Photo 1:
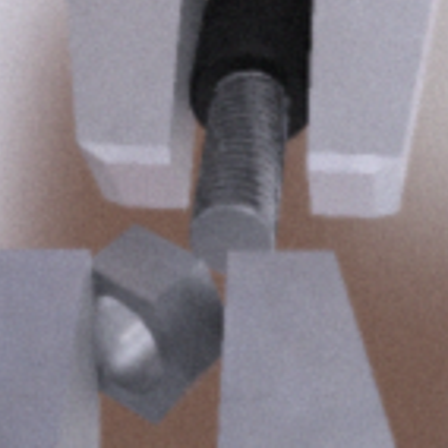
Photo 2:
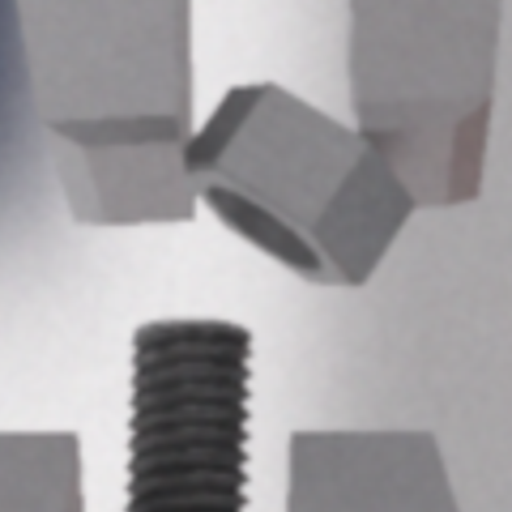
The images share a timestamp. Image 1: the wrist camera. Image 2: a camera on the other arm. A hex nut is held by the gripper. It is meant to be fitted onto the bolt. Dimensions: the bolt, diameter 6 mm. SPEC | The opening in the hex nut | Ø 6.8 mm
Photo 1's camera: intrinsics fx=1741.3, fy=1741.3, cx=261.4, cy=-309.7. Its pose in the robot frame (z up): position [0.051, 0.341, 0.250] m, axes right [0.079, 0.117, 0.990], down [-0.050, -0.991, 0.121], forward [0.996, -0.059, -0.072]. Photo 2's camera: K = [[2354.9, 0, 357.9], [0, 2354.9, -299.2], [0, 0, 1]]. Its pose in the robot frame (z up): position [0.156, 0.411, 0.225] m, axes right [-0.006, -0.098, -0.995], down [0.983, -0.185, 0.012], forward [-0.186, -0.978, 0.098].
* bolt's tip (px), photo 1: [231, 242]
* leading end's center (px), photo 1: [173, 299]
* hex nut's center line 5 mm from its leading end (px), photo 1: [121, 344]
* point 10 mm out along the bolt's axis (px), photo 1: [216, 350]
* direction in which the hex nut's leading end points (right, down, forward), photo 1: [0.61, -0.30, 0.74]
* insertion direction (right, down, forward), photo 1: [0.08, -0.37, 0.93]
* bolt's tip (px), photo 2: [192, 332]
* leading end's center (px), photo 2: [264, 229]
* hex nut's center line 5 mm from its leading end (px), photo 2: [321, 146]
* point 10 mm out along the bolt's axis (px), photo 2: [199, 129]
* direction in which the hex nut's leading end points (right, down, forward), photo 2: [-0.55, 0.73, -0.42]
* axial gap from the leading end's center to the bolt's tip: 5 mm
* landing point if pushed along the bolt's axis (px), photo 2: [262, 334]
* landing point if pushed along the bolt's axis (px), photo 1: [182, 246]

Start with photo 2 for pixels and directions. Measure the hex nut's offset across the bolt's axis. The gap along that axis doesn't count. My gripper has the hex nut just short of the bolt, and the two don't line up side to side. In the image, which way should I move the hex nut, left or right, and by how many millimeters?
Left, 3 mm

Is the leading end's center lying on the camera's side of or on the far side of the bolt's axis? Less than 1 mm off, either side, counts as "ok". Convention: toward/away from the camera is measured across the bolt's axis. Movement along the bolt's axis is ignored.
ok

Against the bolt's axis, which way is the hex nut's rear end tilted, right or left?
right

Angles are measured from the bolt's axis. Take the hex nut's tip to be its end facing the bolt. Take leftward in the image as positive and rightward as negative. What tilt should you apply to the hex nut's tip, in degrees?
-33°

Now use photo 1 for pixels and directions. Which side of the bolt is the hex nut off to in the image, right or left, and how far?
Left, 3 mm
